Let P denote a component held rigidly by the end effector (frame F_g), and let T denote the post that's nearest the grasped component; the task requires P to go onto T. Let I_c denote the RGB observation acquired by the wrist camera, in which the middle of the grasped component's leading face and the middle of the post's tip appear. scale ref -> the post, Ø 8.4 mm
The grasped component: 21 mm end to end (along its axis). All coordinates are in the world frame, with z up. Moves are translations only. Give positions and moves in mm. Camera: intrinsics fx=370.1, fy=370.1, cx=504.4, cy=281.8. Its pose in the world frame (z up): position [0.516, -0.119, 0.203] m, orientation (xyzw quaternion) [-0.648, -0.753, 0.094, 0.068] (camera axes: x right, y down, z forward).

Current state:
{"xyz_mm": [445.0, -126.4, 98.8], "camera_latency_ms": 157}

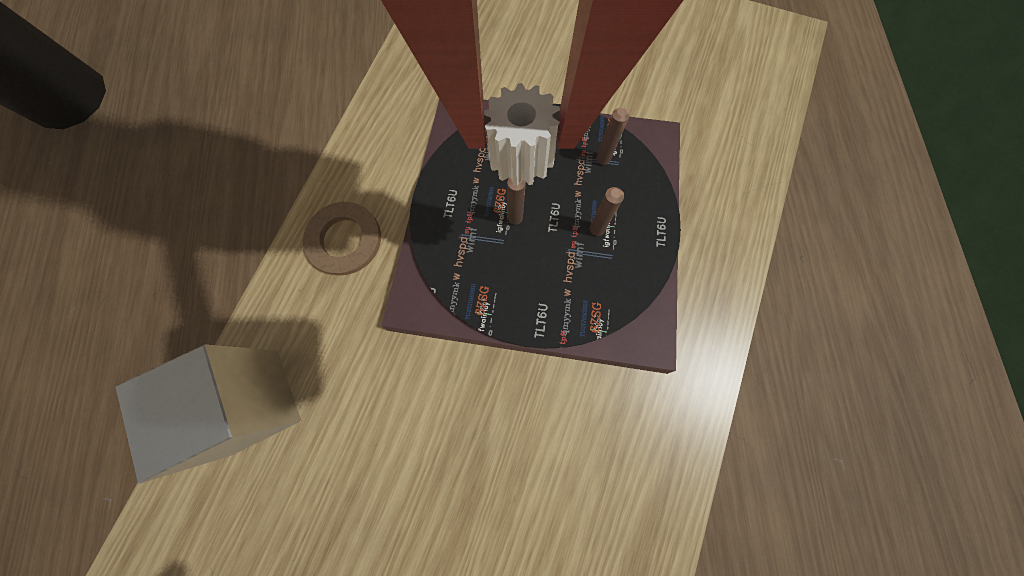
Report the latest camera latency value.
157 ms

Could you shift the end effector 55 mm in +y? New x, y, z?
[445.0, -71.4, 98.8]

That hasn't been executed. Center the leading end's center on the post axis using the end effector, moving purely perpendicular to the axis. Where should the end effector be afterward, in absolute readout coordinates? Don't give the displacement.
[430.6, -129.4, 97.8]
